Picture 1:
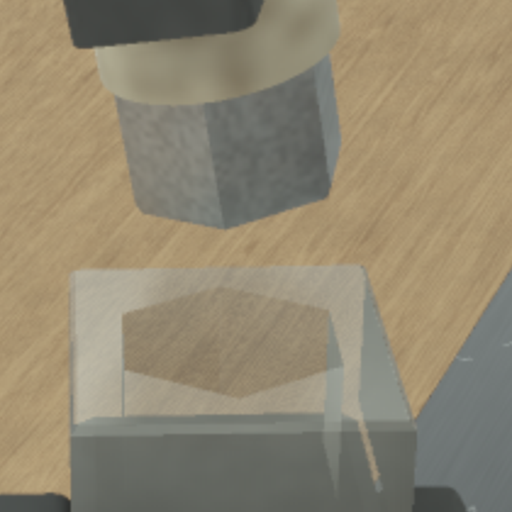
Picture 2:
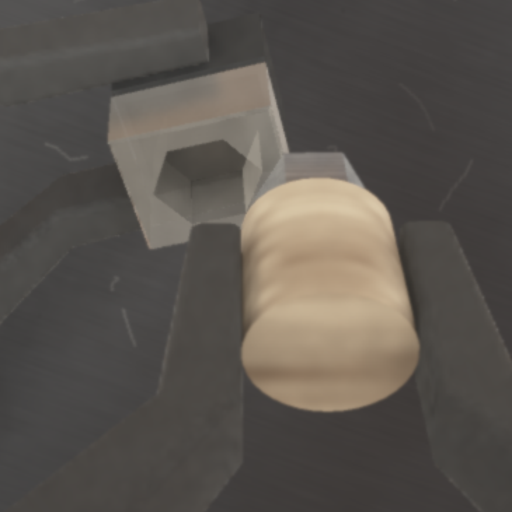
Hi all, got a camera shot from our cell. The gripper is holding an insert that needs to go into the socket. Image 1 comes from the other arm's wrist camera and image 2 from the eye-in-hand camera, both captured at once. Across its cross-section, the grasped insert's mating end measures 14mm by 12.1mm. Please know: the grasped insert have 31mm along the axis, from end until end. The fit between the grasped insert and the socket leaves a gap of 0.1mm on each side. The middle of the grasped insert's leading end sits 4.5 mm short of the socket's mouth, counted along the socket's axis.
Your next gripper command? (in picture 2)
Swing the insert's tail end 10 deg to the far side, pivoting on its tip. Turn it 13 deg counterclockwise, as seen from its tail end. Move the insert 12.8 mm left. Then guide it straight in.

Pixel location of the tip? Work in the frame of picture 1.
(241, 183)

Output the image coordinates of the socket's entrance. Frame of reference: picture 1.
(229, 339)

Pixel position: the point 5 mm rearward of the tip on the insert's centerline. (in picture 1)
(229, 109)

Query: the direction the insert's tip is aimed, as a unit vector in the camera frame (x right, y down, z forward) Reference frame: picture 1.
[0.19, 0.87, 0.45]

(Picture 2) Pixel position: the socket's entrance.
(207, 183)

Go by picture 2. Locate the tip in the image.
(311, 194)

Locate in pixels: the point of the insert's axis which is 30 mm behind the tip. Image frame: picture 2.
(329, 346)

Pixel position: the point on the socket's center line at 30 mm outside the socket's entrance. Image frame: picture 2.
(214, 361)

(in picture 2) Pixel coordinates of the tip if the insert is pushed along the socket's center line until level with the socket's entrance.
(308, 171)

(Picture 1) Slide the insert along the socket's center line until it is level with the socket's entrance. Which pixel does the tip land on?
(240, 248)

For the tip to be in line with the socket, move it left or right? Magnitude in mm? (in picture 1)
Left, 0.5 mm
